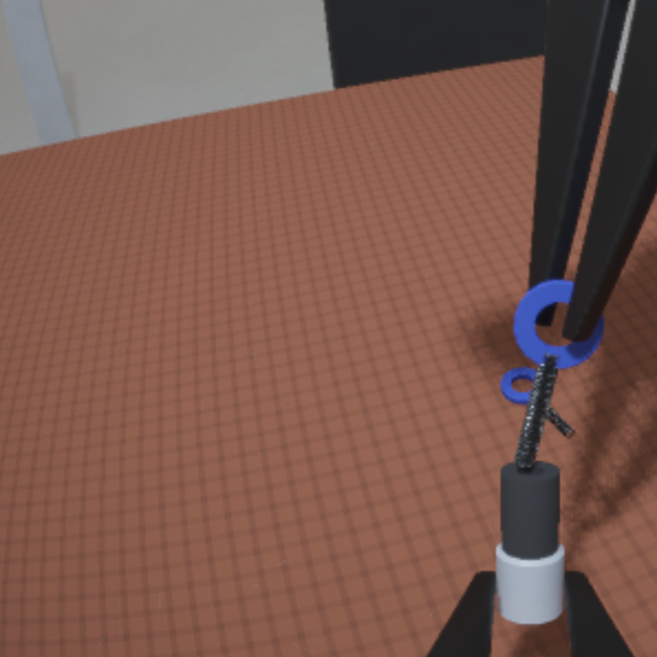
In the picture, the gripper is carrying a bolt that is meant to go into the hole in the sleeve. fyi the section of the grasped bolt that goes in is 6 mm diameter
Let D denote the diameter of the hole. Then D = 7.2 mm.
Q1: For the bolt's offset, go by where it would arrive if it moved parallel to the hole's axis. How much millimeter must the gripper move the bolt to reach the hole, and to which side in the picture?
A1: 1.7 mm to the right

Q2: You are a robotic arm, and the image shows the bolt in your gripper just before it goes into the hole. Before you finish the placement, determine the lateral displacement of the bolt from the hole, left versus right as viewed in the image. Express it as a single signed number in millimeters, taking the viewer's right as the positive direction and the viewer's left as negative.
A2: -1.7 mm

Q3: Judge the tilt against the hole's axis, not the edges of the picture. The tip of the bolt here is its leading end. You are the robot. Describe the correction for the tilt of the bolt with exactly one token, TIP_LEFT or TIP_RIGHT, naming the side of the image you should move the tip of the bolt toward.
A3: TIP_RIGHT

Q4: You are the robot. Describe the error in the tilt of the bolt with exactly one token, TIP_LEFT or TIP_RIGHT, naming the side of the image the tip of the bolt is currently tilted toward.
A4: TIP_LEFT

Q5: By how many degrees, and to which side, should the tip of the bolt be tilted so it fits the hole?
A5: 13.1° to the right

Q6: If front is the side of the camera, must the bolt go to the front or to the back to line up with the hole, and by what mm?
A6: To the front, 3.3 mm.
